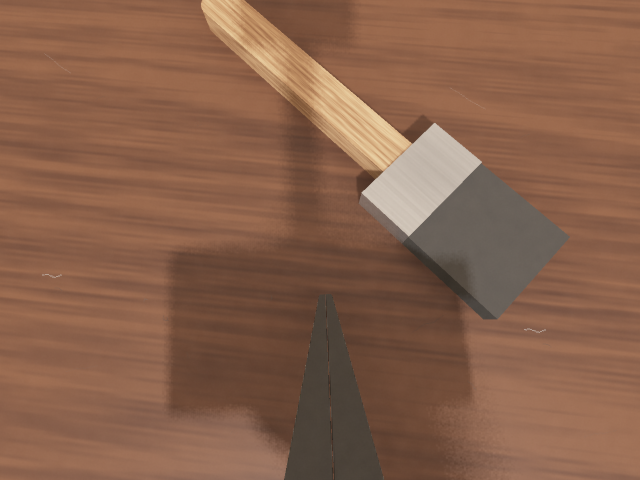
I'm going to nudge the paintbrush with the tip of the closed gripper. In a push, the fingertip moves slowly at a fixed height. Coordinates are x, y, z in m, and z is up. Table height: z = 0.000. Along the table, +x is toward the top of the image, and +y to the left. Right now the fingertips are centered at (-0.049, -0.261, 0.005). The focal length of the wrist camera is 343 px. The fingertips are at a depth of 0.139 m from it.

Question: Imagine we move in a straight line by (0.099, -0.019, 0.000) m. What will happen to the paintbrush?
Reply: It slides, and turns clockwise by about 20° (seen from above).

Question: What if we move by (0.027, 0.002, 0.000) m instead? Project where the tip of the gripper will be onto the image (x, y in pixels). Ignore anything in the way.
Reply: (319, 233)
